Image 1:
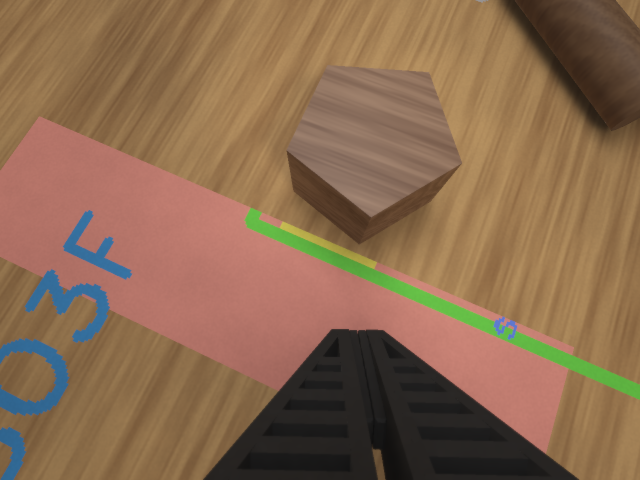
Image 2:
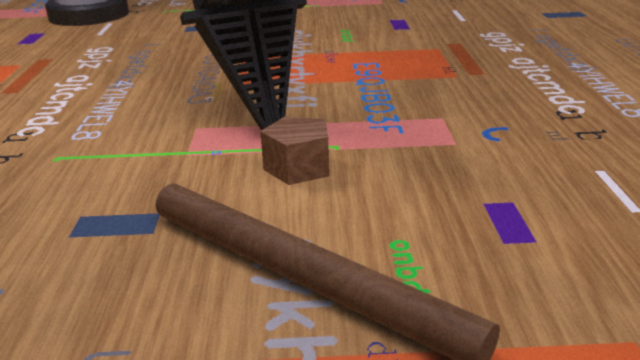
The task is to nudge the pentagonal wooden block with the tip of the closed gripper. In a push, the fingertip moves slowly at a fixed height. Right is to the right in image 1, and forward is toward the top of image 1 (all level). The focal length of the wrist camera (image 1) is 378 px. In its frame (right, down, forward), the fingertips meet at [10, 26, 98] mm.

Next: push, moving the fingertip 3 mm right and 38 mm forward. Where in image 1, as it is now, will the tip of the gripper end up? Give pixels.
[363, 202]

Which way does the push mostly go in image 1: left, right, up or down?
up

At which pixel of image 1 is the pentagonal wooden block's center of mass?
[368, 156]

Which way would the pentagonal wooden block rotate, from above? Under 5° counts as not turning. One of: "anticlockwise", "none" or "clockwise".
none

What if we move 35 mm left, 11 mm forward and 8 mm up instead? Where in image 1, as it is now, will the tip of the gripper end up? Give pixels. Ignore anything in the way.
[219, 294]
